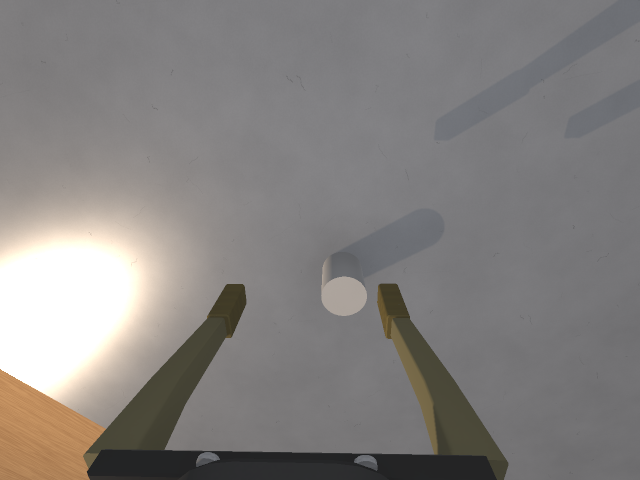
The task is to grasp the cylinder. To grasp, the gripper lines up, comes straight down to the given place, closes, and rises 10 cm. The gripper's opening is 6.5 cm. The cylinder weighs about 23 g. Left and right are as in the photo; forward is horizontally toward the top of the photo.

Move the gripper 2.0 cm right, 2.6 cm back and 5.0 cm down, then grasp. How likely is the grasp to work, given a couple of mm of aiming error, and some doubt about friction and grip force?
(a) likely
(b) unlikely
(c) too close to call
a

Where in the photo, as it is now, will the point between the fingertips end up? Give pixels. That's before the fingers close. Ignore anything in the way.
(346, 288)

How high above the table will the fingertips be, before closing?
2.8 cm
